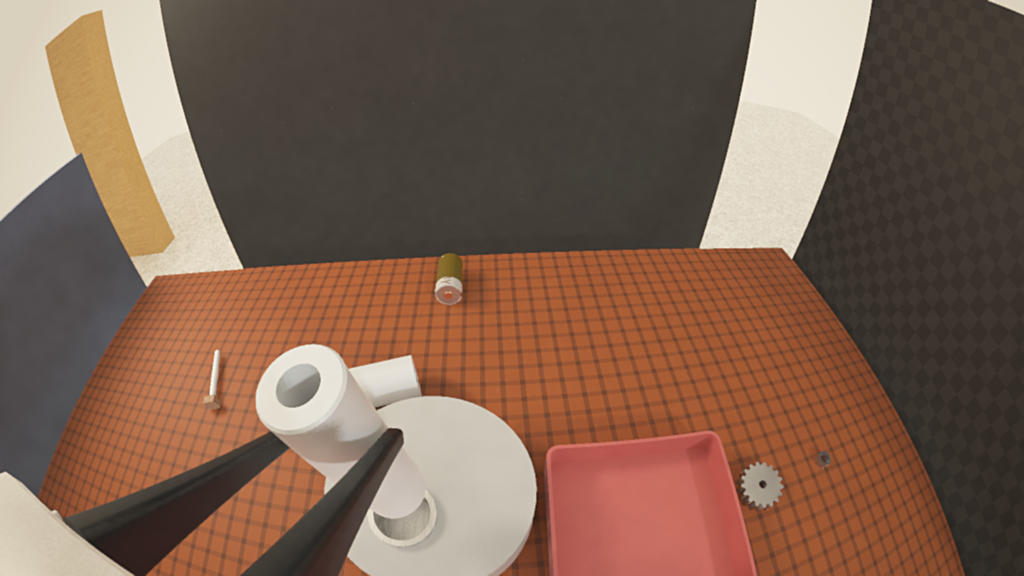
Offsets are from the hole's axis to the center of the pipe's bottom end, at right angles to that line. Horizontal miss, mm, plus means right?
4.2 mm
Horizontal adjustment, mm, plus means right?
-4.2 mm
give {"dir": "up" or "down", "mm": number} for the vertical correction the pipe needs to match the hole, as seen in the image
{"dir": "down", "mm": 4.6}
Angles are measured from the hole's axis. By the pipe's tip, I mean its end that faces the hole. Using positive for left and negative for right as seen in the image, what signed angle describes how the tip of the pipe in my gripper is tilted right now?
-3°
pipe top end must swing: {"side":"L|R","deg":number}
{"side":"R","deg":3}
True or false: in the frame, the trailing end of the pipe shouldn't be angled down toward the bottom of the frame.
True
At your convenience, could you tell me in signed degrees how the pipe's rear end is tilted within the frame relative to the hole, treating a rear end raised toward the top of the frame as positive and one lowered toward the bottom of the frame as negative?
-3°
